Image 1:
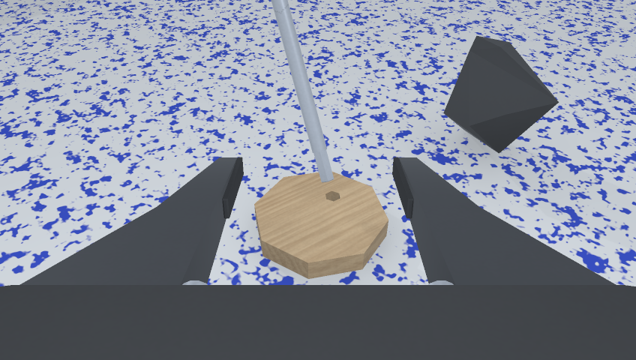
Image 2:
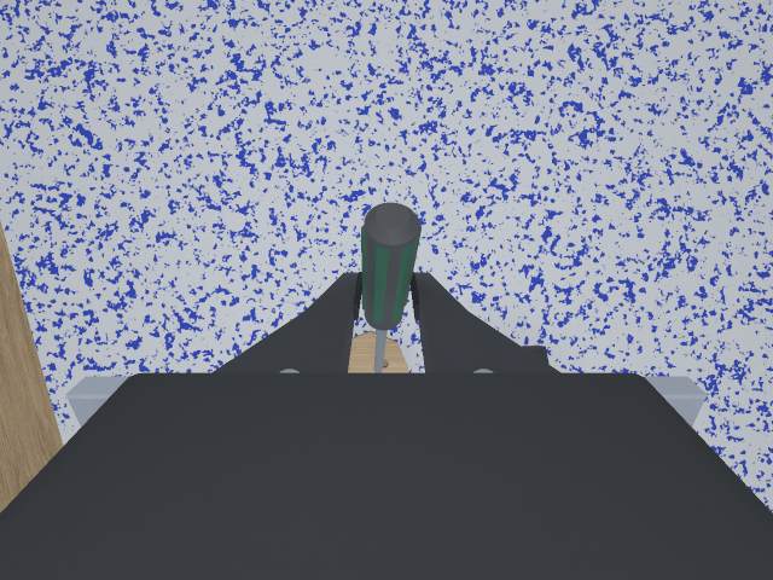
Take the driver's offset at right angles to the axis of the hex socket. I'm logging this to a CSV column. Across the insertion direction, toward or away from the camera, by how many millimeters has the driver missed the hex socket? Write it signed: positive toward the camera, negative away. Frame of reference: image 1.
3.2
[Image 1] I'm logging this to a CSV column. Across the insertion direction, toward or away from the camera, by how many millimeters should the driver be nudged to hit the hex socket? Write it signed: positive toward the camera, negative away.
-3.2
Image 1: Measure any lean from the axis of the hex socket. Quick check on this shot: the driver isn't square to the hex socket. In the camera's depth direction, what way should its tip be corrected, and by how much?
Away from the camera, 26°
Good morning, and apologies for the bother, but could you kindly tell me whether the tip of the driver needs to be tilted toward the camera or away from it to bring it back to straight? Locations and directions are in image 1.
Away
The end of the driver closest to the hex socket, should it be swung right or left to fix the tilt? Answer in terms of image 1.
It should be swung left.
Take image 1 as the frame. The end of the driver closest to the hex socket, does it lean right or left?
It leans right.
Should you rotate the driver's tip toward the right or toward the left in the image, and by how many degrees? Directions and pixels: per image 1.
Toward the left, 16°
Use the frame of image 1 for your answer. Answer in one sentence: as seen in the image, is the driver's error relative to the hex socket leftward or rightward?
Its error is leftward.
